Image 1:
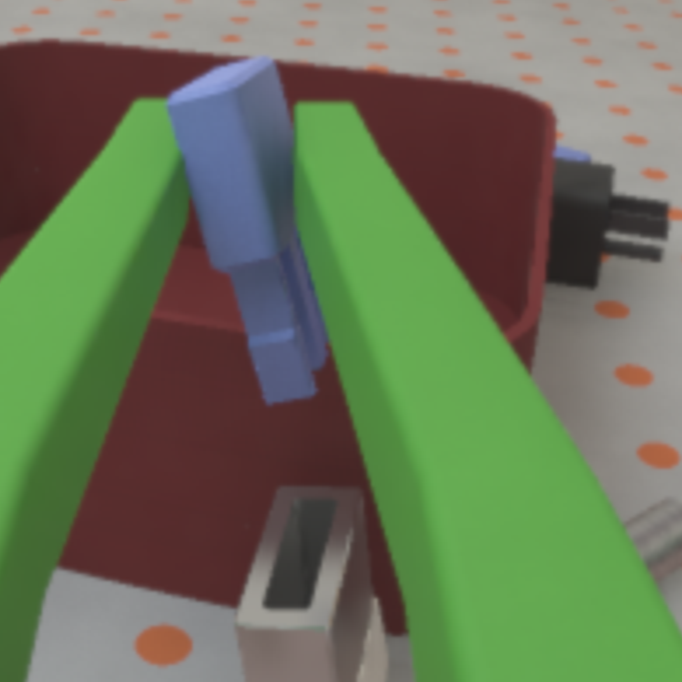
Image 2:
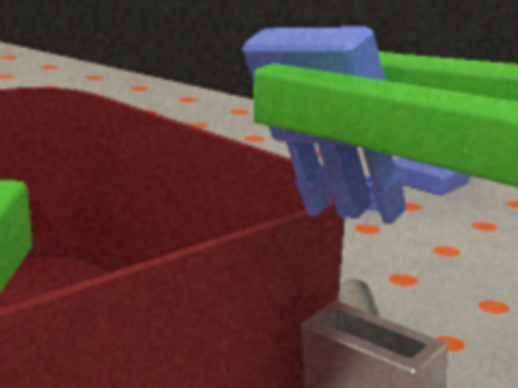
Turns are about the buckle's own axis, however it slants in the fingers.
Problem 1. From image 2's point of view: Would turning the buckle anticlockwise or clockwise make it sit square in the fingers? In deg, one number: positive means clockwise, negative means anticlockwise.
-11.1
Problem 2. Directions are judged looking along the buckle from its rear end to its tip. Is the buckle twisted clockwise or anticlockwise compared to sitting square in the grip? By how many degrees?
11.1° clockwise
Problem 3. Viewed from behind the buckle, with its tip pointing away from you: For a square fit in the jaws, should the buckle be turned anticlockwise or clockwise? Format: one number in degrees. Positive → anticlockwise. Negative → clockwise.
11.1
